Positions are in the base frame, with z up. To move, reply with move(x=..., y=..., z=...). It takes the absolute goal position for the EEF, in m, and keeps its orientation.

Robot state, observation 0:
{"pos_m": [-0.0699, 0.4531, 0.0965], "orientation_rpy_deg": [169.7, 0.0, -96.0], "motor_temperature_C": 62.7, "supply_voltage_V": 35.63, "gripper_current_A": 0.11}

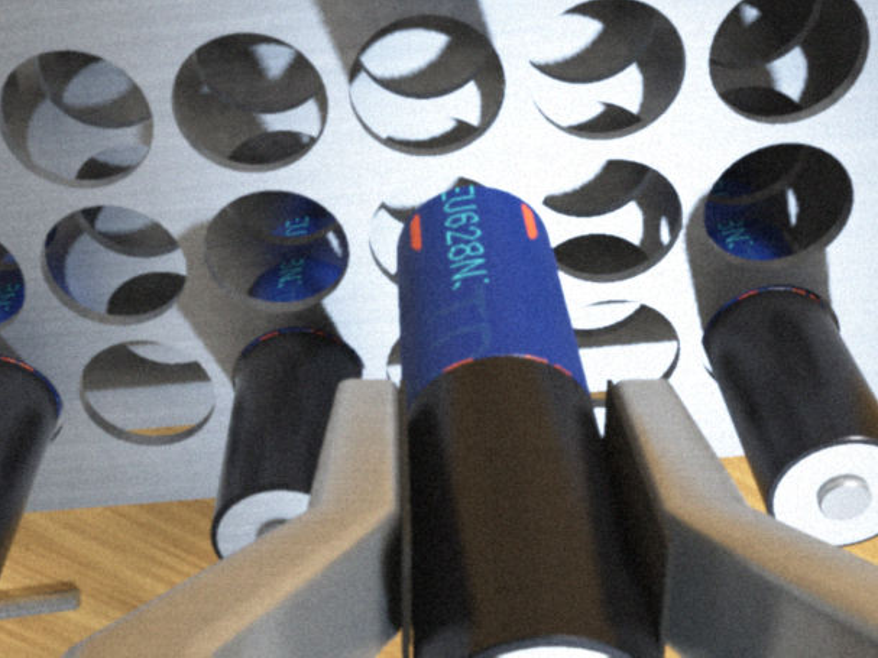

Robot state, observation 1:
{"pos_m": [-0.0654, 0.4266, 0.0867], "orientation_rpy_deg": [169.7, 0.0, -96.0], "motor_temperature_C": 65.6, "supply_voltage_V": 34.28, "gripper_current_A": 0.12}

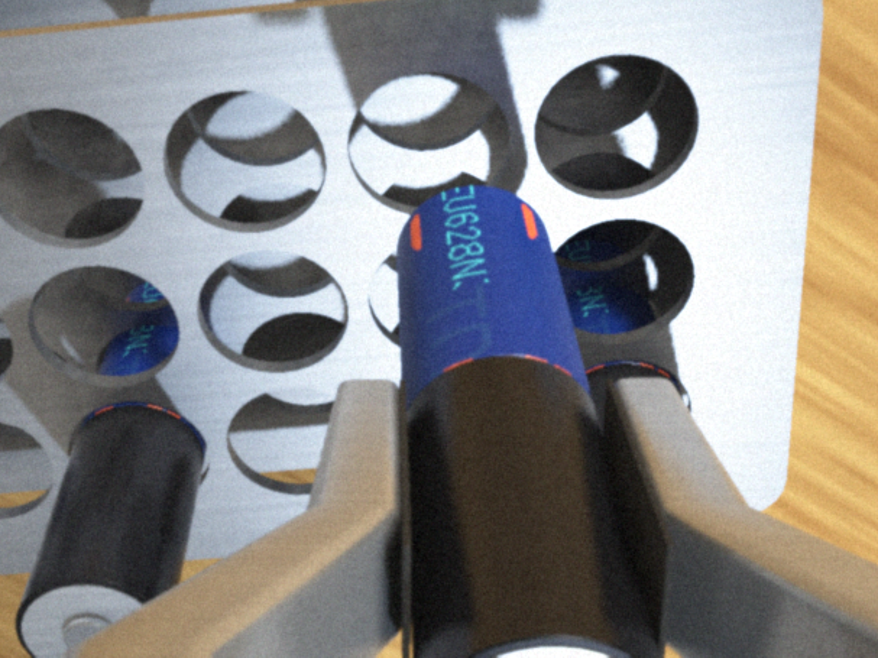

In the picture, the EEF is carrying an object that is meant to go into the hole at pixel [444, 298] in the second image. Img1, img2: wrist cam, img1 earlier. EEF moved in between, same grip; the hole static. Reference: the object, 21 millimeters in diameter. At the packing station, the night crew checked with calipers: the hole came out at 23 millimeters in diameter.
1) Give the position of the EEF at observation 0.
[-0.0699, 0.4531, 0.0965]
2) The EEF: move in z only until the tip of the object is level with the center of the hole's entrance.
move(x=-0.0654, y=0.4266, z=0.0758)
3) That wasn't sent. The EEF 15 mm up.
move(x=-0.0654, y=0.4266, z=0.1017)
